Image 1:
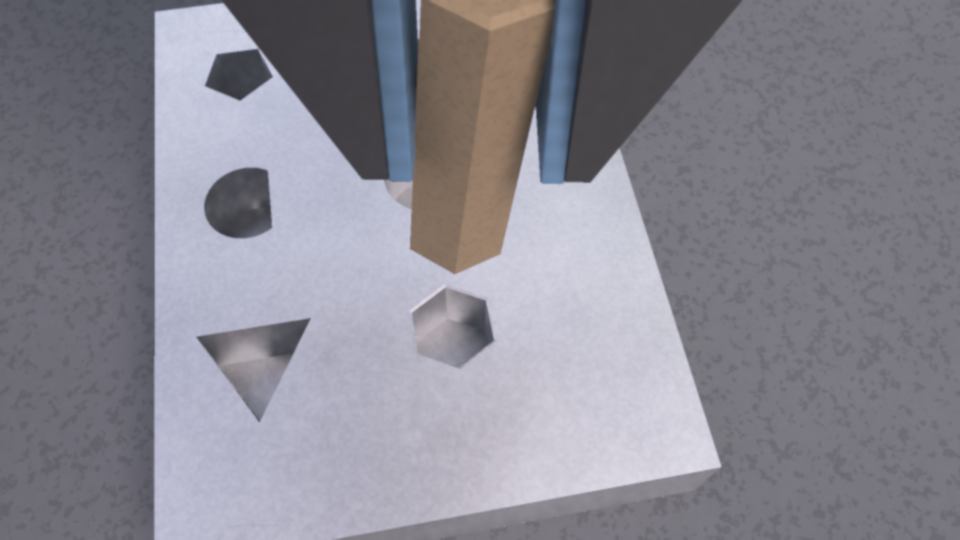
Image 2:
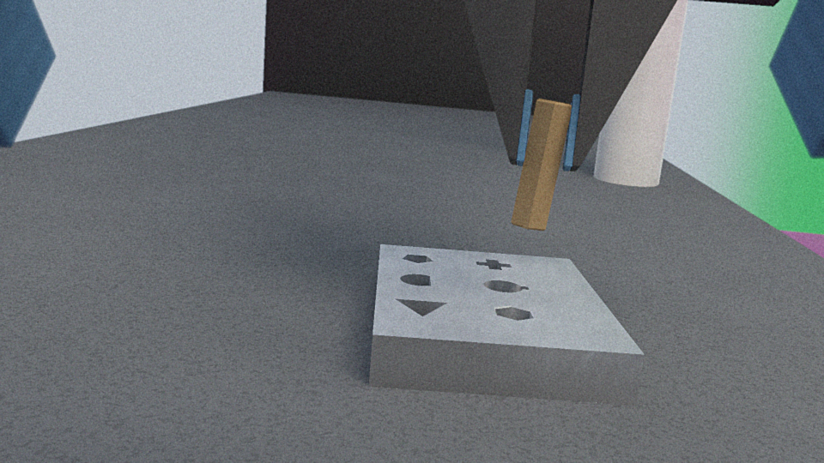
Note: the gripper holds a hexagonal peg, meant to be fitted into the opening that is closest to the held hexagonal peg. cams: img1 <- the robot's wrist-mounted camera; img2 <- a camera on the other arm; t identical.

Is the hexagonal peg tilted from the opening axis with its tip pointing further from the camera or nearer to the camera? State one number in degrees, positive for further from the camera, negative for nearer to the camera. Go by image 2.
-3
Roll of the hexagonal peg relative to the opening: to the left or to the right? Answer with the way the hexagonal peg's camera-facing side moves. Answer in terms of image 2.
Left
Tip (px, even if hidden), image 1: (455,232)
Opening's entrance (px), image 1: (452,325)
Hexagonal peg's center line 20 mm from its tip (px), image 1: (468,133)
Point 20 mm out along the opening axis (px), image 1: (449,270)
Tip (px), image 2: (527,226)
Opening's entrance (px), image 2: (514,312)
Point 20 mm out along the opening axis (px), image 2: (521,257)
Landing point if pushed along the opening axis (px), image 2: (517,313)
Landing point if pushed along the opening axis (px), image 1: (458,325)
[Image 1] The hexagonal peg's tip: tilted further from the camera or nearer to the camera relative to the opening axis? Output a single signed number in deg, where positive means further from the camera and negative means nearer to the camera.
-3
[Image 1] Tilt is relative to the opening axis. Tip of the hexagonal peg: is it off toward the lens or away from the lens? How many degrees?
Toward the lens, 3°
